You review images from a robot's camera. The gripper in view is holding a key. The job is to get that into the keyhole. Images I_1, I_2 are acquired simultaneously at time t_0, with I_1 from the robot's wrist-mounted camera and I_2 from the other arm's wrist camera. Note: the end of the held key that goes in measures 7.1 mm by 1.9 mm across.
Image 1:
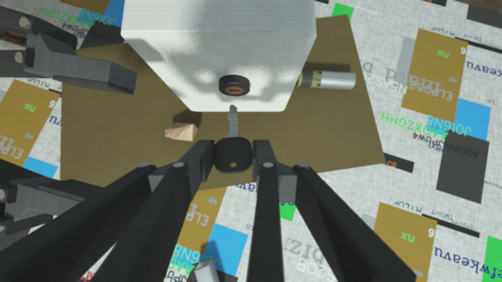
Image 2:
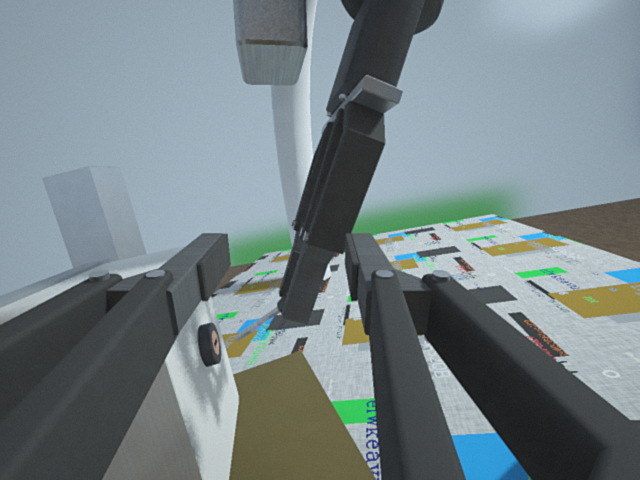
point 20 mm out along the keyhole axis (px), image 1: [233, 116]
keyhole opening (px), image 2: [215, 342]
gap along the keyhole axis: 11.4 mm
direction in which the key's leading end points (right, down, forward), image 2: [-0.82, 0.56, -0.14]
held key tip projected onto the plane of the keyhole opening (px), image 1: [232, 90]
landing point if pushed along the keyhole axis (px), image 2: [215, 345]
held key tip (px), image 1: [232, 105]
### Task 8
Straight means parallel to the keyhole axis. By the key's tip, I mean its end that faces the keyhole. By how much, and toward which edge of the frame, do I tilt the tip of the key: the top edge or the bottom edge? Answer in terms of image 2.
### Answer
21° toward the top edge
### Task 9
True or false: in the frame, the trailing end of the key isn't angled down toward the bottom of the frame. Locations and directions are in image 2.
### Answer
True
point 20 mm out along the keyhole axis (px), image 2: [251, 333]
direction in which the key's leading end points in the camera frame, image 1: [-0.07, -0.86, 0.51]
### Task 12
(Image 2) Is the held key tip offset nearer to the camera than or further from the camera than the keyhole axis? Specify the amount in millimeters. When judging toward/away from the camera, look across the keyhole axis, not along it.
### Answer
nearer, 1.2 mm
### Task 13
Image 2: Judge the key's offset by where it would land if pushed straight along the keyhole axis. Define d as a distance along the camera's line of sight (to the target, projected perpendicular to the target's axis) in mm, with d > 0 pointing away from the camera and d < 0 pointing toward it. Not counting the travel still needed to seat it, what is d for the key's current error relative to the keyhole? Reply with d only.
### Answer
-1.2
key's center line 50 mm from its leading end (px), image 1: [233, 168]
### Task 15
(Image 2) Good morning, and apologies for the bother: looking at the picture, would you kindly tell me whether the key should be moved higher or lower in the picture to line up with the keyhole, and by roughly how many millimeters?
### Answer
Higher, by 1.3 mm
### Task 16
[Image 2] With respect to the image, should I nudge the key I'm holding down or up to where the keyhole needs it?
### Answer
up
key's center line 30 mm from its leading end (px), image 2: [281, 307]
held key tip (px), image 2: [236, 339]
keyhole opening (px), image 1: [234, 90]
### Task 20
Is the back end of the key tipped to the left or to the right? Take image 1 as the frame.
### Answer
right
